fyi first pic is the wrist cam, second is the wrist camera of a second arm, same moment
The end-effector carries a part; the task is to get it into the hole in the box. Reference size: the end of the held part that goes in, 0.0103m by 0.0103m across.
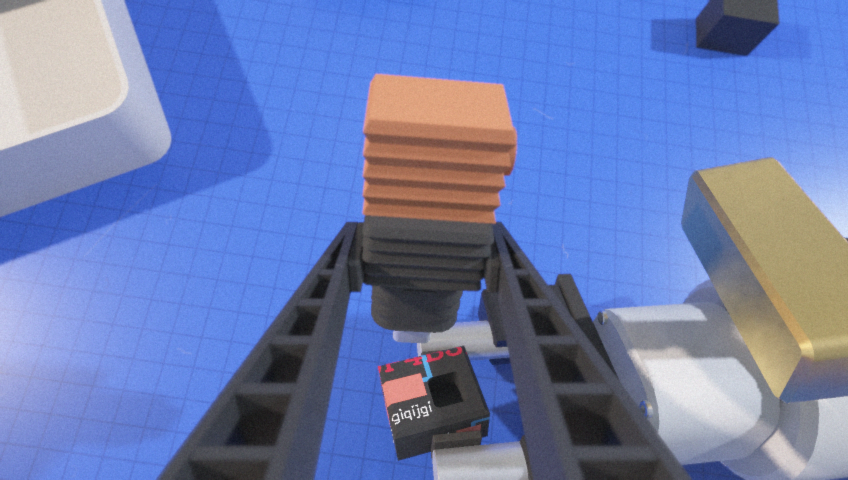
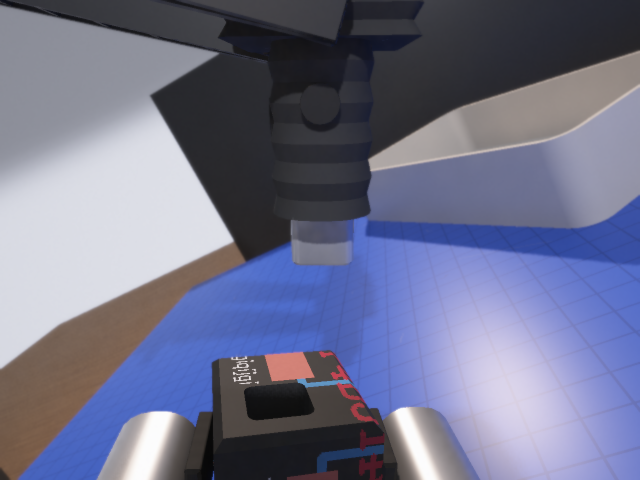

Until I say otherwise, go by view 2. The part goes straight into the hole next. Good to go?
No. Swing the part's back end 2 deg right and 7 deg away from the camera, pivoting on its tip. Roll it 15 deg counterclockwise, as seen from its back end. Move the part 7.2 mm left and 9.4 mm toward the camera. Then guide it straight in.
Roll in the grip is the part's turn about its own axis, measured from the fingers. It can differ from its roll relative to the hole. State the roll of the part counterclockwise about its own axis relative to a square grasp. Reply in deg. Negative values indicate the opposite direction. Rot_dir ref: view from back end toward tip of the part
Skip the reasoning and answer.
0
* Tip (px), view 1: (411, 328)
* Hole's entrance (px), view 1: (447, 389)
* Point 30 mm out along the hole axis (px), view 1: (446, 330)
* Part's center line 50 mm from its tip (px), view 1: (428, 195)
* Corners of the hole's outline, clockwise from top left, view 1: (426, 378), (458, 370), (469, 400), (435, 408)
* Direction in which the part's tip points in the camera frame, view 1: [-0.09, 0.70, 0.70]
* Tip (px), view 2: (323, 255)
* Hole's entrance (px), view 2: (278, 400)
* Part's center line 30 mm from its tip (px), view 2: (321, 73)
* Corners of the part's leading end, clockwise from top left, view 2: (297, 246), (349, 246), (352, 265), (292, 265)
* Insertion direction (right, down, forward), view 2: [-0.02, 0.98, 0.19]
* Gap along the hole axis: 22.2 mm
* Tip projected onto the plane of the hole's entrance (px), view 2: (319, 373)
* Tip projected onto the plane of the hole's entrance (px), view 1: (415, 370)
